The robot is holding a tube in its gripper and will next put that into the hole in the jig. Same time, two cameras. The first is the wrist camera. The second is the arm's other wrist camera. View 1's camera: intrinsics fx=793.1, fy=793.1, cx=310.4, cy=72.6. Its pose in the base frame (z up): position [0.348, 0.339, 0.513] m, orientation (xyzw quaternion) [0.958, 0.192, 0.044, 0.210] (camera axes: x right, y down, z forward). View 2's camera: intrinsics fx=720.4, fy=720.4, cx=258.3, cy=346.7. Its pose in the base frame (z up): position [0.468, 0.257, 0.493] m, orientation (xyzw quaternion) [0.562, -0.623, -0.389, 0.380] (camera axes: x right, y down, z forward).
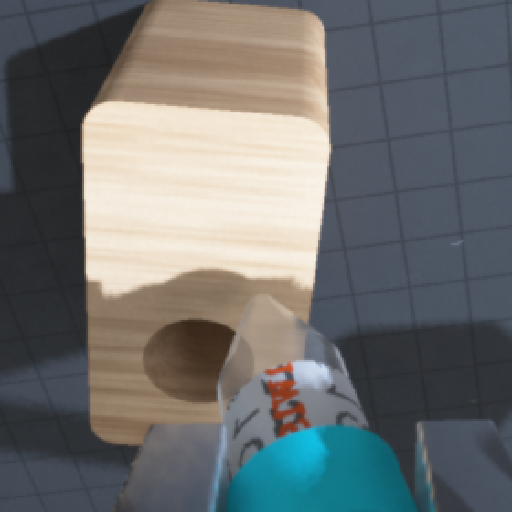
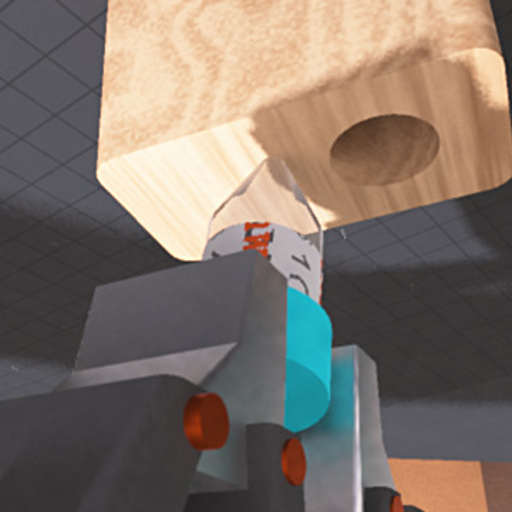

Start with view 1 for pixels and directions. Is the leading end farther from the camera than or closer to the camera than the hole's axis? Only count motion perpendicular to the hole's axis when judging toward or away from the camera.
closer

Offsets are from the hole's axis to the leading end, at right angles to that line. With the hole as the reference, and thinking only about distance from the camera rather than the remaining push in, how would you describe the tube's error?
Closer to the camera than the target

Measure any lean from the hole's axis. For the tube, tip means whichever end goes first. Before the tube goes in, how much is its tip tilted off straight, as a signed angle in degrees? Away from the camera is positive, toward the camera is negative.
+3°

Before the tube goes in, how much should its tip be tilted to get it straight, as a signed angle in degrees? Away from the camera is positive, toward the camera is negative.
-3°

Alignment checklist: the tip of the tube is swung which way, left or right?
left

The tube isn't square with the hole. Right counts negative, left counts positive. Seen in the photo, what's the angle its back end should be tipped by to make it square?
13°

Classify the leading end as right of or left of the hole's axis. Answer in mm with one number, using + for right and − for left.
8.5

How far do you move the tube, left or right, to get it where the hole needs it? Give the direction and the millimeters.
8.5 mm left
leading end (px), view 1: x=260, y=305
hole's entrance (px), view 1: x=198, y=362
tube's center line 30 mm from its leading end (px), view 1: x=306, y=469
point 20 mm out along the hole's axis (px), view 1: x=181, y=467
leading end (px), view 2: x=273, y=167
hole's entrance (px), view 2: x=384, y=152
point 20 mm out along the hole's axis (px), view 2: x=397, y=254
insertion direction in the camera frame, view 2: [-0.04, -0.91, 0.41]
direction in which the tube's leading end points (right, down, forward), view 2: [0.09, -0.81, 0.58]
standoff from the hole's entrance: 4.2 mm
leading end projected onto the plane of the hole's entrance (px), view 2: x=271, y=146
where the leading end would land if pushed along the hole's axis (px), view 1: x=261, y=287
